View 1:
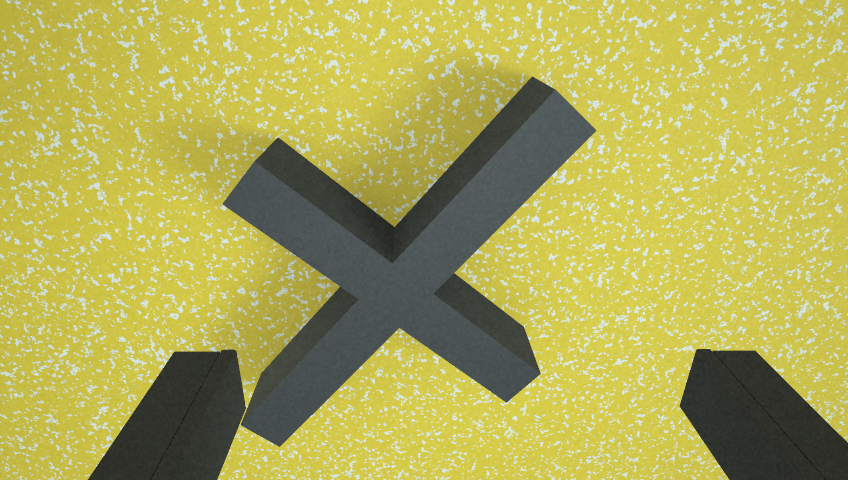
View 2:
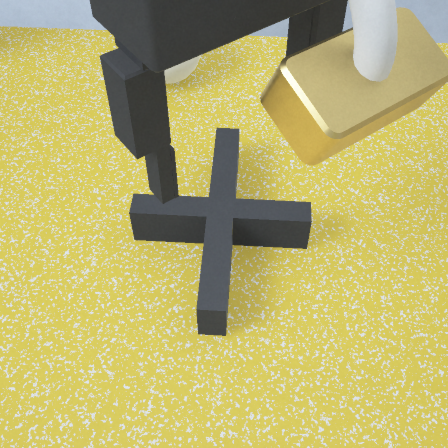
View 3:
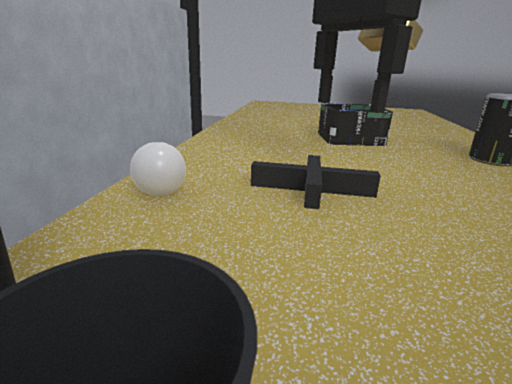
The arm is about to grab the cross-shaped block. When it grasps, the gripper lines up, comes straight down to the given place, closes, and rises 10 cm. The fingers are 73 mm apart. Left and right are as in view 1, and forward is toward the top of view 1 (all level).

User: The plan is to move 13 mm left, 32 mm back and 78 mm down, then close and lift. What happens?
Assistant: It's held firmly, and lifts cleanly.

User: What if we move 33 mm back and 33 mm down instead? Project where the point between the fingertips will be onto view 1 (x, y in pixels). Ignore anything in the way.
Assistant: (448, 396)
